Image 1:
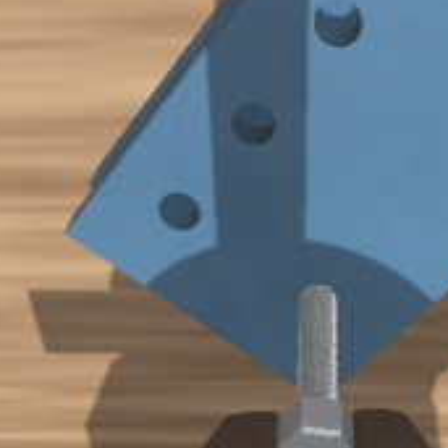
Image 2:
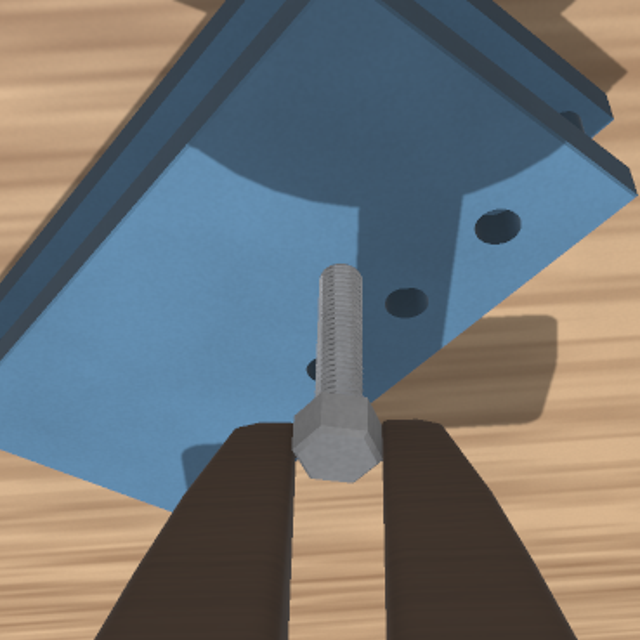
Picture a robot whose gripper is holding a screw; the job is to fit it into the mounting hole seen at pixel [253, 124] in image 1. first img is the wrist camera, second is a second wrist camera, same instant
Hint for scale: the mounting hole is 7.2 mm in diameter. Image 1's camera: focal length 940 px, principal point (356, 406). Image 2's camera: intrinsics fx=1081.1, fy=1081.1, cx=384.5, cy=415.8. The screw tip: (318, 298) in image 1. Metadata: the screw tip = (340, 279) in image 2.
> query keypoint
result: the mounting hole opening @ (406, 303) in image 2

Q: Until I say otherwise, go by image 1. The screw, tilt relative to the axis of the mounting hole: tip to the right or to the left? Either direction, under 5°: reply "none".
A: none
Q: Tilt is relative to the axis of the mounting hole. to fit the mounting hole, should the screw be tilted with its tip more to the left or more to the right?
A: right
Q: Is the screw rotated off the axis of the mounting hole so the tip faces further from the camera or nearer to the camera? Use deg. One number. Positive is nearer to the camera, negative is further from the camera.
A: 5
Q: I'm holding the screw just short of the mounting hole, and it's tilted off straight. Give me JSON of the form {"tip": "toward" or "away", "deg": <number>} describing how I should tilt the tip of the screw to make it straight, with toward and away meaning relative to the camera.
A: {"tip": "away", "deg": 5}
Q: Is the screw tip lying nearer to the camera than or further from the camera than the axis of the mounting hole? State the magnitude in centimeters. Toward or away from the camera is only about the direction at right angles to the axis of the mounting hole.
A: Further, 1.94 cm
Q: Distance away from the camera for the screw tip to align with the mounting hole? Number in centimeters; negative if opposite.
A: -1.94
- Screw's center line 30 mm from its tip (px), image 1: (316, 439)
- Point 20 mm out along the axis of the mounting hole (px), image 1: (237, 184)
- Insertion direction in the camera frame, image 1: [0.03, -0.66, 0.75]
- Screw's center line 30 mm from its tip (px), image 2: (338, 441)
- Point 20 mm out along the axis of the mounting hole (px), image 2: (417, 398)
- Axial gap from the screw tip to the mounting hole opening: 1.59 cm
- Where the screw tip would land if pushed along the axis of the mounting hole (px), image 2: (336, 202)
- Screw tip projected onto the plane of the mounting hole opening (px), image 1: (324, 246)
